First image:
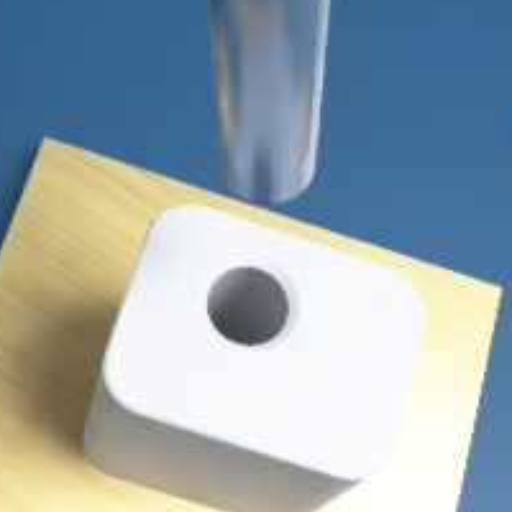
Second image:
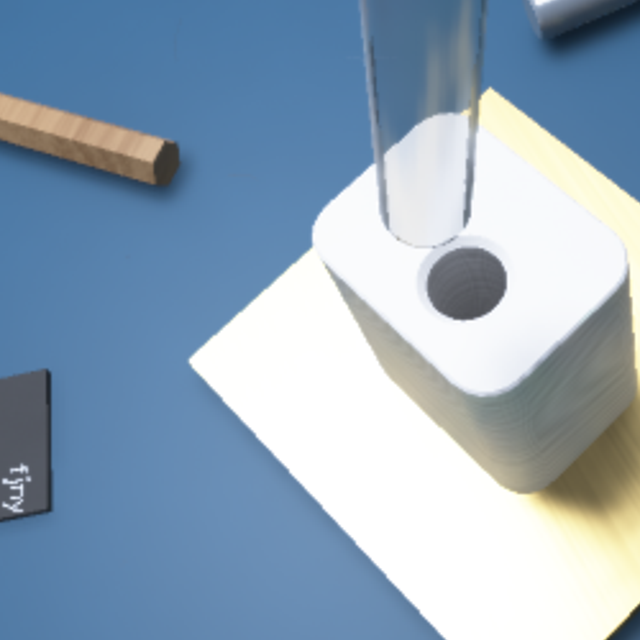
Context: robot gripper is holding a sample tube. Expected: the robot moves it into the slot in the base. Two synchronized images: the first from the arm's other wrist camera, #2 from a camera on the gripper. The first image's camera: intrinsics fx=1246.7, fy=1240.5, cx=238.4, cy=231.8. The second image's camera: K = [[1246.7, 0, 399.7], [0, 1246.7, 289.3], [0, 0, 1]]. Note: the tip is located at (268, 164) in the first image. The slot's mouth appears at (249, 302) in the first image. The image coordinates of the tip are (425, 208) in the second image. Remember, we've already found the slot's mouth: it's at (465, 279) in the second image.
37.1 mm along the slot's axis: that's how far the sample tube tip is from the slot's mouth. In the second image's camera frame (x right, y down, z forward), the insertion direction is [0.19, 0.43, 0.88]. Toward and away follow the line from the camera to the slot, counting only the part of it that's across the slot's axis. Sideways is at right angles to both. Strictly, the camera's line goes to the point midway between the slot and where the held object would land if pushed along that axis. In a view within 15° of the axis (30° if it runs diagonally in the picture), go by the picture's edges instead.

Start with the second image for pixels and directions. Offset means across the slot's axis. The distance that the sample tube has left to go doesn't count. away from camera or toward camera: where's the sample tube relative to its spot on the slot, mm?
toward camera, 7.6 mm

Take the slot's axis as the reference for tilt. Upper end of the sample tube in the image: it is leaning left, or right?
right

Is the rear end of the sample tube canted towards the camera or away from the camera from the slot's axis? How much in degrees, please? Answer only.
8° towards

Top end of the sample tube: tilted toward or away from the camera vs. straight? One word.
toward
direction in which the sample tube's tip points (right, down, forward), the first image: [0.02, 0.35, 0.94]
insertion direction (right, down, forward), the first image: [-0.17, 0.36, 0.92]
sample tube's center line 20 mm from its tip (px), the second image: (424, 135)
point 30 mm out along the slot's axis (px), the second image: (432, 183)
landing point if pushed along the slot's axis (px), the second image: (467, 324)
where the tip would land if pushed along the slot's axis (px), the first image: (222, 261)

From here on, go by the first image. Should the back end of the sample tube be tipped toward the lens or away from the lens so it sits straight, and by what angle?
Away from the lens, 6°

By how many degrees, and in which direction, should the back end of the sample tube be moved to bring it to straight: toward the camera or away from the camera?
6°, away from the camera
